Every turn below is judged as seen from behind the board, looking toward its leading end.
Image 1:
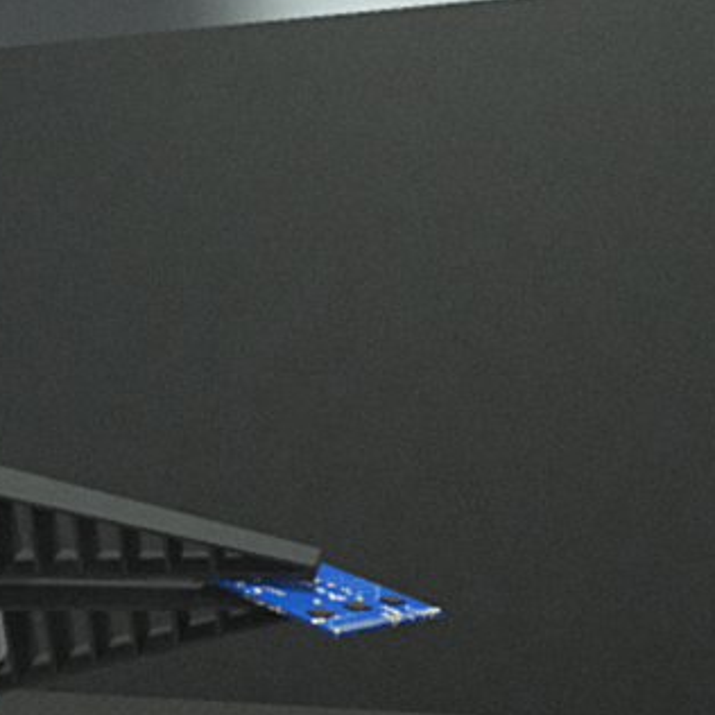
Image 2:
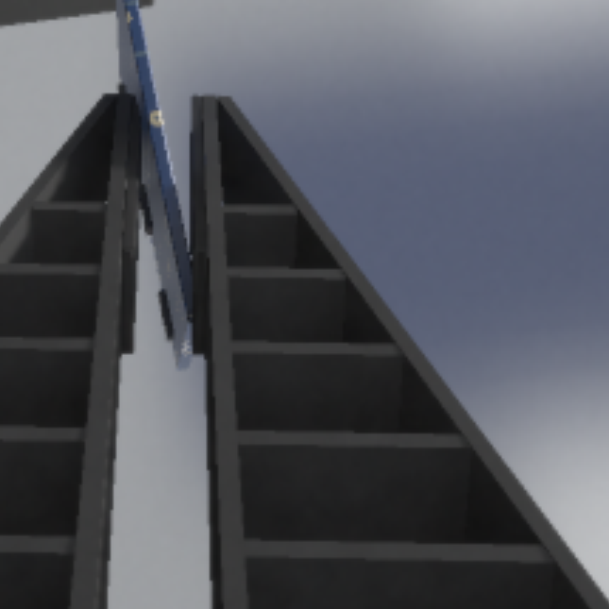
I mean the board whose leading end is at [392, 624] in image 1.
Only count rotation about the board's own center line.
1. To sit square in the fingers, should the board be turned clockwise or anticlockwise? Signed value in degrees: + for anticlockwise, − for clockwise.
-12
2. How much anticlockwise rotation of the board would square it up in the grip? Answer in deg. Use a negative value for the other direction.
-12
